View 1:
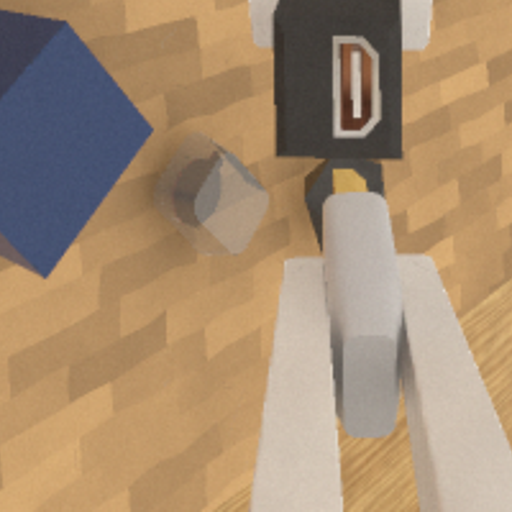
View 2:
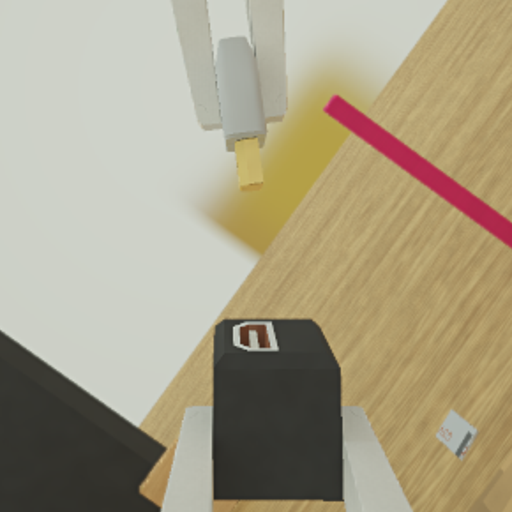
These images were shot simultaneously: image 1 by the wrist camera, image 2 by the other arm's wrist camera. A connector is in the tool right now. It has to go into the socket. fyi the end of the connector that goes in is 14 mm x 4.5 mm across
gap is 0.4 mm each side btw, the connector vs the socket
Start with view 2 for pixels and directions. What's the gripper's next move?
Swing the connector's rear end 7° to the right and 10° toward the viewer, pivoting on its tip. Shift the connector 8 mm toward the viewer. Then slide it straight in.
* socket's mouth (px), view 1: (356, 87)
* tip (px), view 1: (349, 211)
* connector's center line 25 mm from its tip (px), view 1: (365, 354)
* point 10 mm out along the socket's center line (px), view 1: (354, 110)
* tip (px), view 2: (251, 188)
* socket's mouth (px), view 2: (253, 335)
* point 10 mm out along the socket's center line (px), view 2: (253, 280)
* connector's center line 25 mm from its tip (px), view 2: (235, 68)
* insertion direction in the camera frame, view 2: [0.01, 1.00, -0.06]
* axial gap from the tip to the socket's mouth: 26 mm
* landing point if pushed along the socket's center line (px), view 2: (253, 323)
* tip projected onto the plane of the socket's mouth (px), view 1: (355, 133)

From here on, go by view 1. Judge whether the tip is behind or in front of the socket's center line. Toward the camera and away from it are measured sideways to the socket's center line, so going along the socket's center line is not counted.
behind

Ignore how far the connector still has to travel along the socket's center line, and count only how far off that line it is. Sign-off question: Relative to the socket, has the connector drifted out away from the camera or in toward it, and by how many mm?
Out away from the camera, 8 mm
